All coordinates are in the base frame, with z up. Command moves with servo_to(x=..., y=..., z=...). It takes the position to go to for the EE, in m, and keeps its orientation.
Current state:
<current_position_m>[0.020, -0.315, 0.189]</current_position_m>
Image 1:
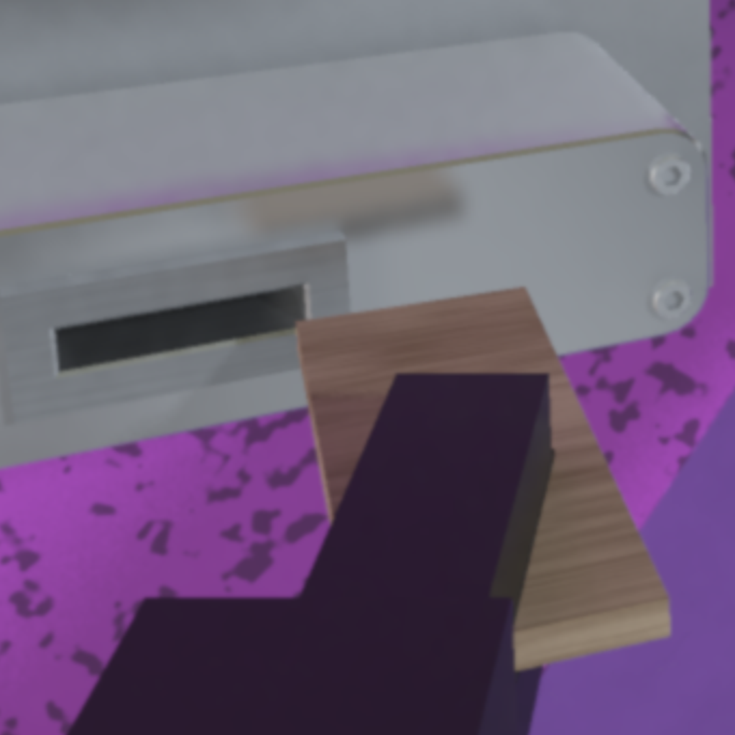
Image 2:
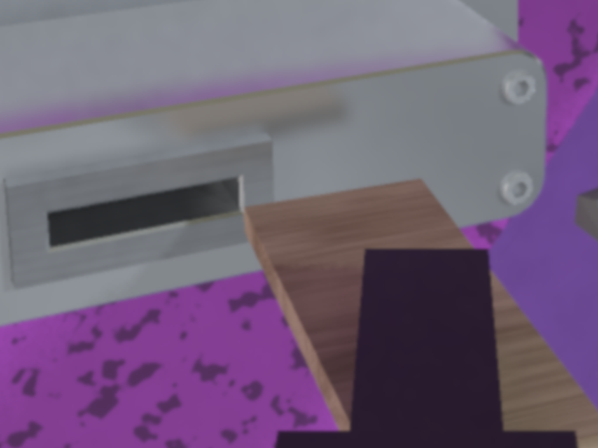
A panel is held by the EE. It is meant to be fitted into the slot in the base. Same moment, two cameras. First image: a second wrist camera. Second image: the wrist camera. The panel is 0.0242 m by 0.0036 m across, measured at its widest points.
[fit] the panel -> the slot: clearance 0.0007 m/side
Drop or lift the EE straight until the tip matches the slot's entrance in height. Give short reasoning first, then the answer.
Now at [0.020, -0.315, 0.189]
Move by [0.000, 0.000, -0.011]
x: 0.020 + 0.000 = 0.020
y: -0.315 + 0.000 = -0.315
z: 0.189 - 0.011 = 0.178
Final answer: servo_to(x=0.020, y=-0.315, z=0.178)
